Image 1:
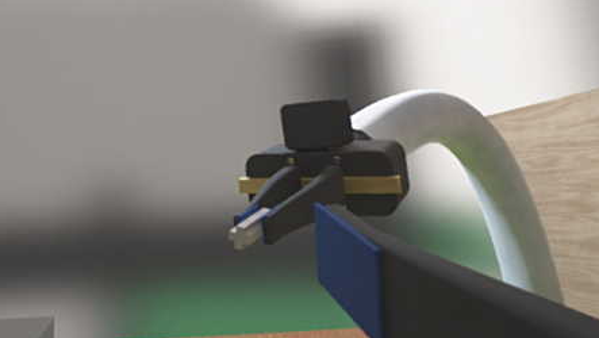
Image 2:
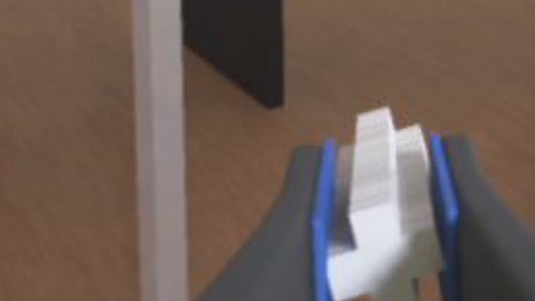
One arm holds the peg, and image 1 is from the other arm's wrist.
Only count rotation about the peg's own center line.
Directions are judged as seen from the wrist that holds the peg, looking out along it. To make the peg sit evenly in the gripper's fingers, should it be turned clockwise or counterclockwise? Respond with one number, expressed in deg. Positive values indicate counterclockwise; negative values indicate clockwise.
-12
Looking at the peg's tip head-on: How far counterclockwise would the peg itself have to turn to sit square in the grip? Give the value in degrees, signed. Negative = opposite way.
12
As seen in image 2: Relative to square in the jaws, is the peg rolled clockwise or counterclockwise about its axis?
Counterclockwise
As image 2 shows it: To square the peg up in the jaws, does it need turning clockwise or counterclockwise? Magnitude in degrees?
Clockwise, 12°
